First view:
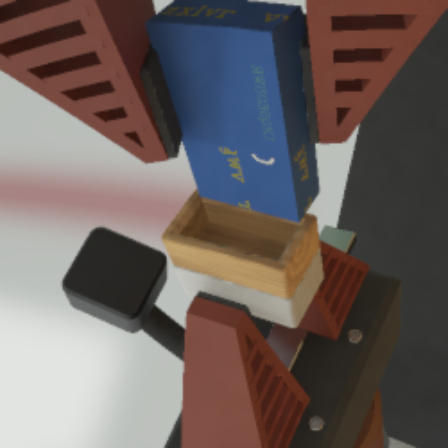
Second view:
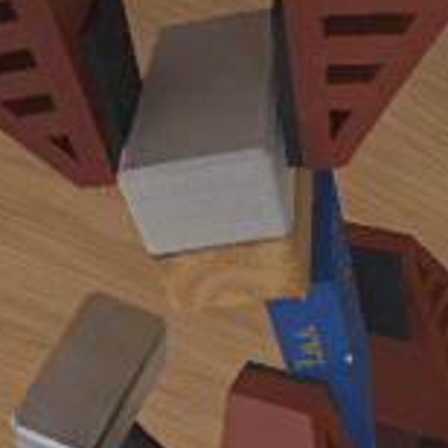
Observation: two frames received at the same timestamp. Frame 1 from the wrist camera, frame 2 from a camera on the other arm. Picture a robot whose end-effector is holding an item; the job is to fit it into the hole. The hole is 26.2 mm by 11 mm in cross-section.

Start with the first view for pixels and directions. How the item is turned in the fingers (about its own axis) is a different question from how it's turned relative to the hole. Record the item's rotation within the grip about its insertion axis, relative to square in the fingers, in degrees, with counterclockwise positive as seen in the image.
-26°

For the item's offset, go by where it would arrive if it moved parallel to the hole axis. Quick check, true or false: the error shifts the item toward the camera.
False

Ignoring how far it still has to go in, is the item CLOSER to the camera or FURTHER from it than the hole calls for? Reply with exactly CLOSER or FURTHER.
FURTHER

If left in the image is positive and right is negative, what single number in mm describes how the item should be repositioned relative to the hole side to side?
+6.5 mm

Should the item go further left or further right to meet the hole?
left
